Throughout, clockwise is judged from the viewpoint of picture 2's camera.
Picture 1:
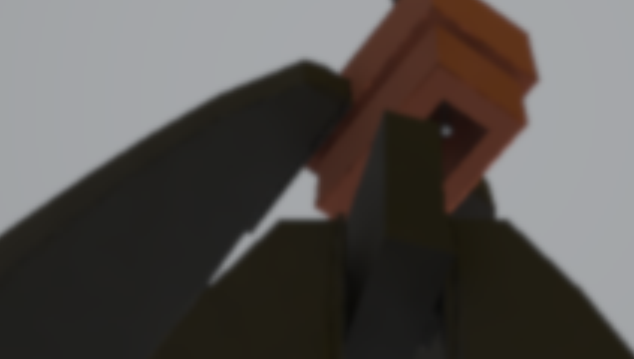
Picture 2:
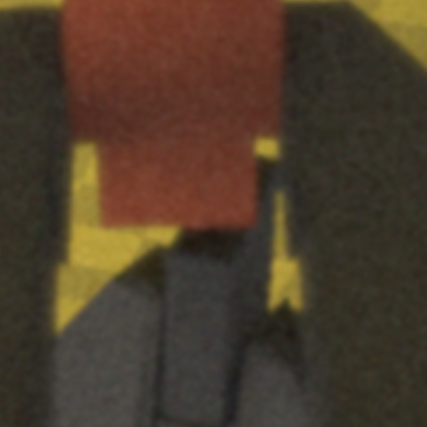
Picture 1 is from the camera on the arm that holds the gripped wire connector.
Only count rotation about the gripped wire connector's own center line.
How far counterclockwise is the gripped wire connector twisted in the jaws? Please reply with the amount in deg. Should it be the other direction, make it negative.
17
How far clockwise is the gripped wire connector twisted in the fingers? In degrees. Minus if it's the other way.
-17
